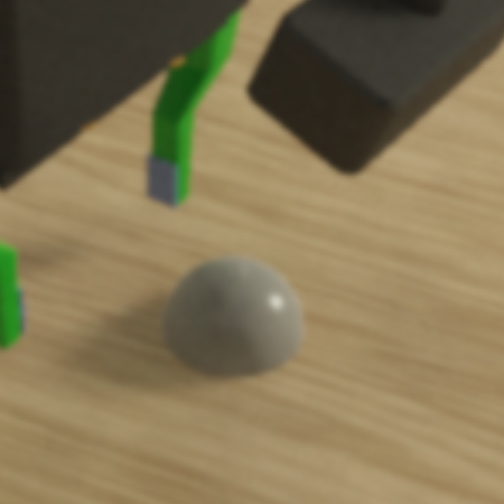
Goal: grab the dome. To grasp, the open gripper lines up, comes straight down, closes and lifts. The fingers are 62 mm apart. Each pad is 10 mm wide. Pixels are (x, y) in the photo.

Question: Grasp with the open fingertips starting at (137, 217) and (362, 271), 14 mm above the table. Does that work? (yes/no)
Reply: no
